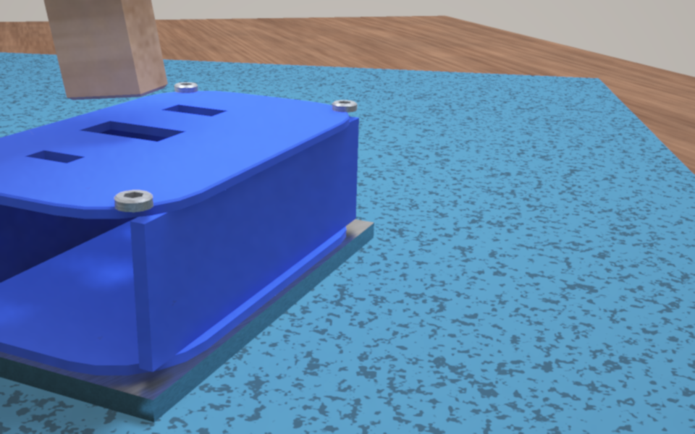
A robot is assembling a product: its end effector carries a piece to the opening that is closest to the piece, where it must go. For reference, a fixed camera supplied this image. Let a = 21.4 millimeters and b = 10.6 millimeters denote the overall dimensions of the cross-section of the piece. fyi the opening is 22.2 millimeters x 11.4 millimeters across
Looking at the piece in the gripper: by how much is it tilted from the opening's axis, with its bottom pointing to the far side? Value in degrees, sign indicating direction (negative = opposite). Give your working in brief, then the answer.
If it were straight, the piece would be seen about 79° from end-on
It's seen about 82° from end-on
Its back end leans 82 - 79 = 3° to the far side, so its bottom points to the near side
Answer: -3
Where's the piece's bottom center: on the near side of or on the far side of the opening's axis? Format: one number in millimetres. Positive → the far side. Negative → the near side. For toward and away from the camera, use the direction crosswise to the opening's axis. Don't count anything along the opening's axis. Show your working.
Bottom at (118, 94), opening at (132, 130)
Gap along the axis ≈ 8.4 mm
Pushed straight in, it lands at (120, 129)
Its miss has a component of 2.2 px to the far side
Scale that way ≈ 0.99 px/mm
Offset = 2.2 / 0.99 = 2.2 mm
Answer: 2.2
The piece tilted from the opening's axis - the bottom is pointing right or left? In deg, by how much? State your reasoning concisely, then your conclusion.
Bottom at (118, 94)
20 mm back along its center line: (99, 7)
If it were straight, that would be at (112, 6)
The difference has a component of 13.3 px left
At about 4.57 px/mm, that's 13.3 / 4.57 = 2.9 mm
Its back end leans asin(2.9 / 20) = 8° that way, so its bottom points right
Answer: right, 8°
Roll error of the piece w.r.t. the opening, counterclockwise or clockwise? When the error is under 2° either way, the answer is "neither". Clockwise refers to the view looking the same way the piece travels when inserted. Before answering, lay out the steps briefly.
Across its bottom, its midline runs from (85, 95) to (152, 92)
Matched to the opening, that would run from (85, 95) to (152, 92)
So it's rolled about 0°
Answer: neither
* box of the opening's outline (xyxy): [78, 120, 186, 141]
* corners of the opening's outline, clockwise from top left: (78, 130), (110, 120), (186, 131), (157, 141)
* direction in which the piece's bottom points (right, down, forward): [0.13, 0.94, 0.32]
